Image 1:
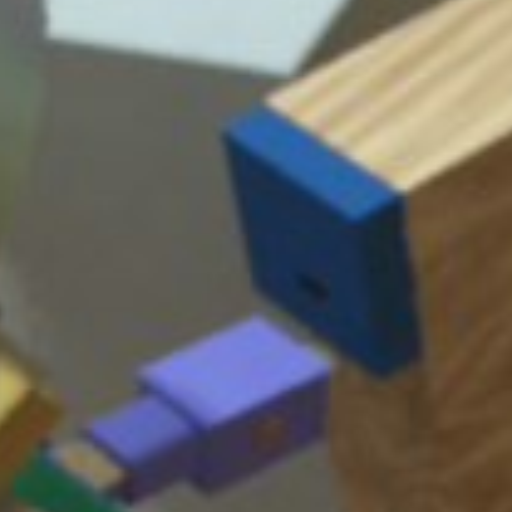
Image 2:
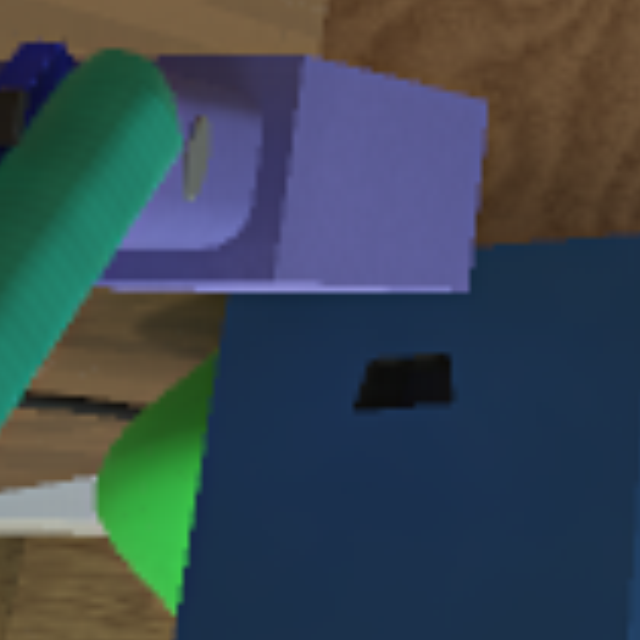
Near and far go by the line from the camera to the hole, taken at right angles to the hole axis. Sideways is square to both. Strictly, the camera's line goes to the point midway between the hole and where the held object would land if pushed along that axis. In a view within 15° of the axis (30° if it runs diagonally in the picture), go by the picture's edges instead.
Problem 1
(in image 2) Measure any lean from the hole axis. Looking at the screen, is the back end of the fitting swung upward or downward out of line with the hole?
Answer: downward
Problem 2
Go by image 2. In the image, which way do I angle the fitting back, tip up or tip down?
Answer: Tip down
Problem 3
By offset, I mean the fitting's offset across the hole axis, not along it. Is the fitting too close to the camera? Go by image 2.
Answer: No.
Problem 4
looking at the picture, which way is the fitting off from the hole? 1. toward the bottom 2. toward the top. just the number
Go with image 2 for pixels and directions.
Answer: 2
